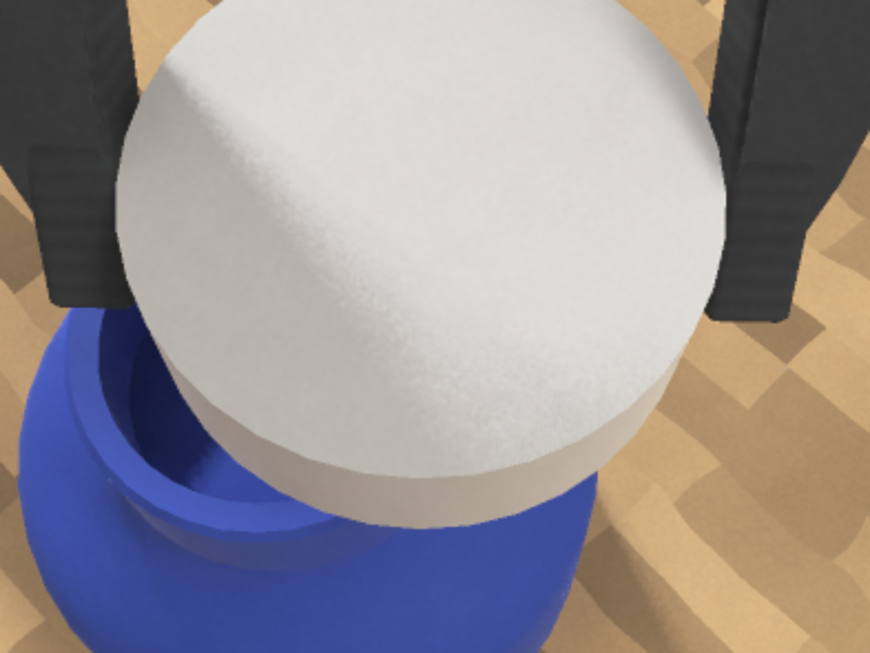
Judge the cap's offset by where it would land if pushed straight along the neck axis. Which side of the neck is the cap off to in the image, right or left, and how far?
Right, 18.2 mm
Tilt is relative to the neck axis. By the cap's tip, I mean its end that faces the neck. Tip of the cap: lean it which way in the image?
Right
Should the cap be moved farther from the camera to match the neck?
Yes
